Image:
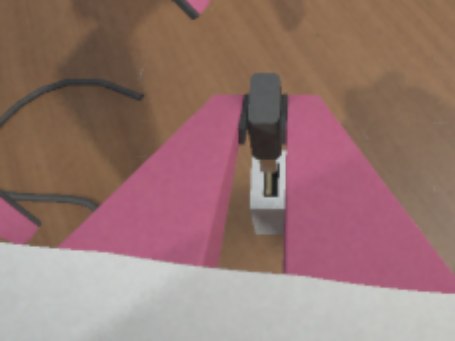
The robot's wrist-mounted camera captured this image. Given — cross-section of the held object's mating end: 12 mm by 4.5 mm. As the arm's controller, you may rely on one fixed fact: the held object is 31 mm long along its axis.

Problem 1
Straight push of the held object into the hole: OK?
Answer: Yes. It's lined up and straight, so guide it straight in.
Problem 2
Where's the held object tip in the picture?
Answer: (268, 153)
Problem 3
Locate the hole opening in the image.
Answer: (271, 179)
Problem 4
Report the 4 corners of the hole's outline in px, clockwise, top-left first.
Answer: (264, 162), (279, 162), (278, 197), (263, 197)
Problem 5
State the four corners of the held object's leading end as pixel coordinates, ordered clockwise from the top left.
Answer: (261, 135), (277, 135), (276, 172), (260, 172)
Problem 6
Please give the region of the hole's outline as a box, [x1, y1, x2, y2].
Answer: [263, 162, 279, 197]
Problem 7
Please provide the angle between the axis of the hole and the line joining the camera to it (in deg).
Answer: 23
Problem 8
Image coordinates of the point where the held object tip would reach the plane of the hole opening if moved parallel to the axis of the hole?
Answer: (271, 179)
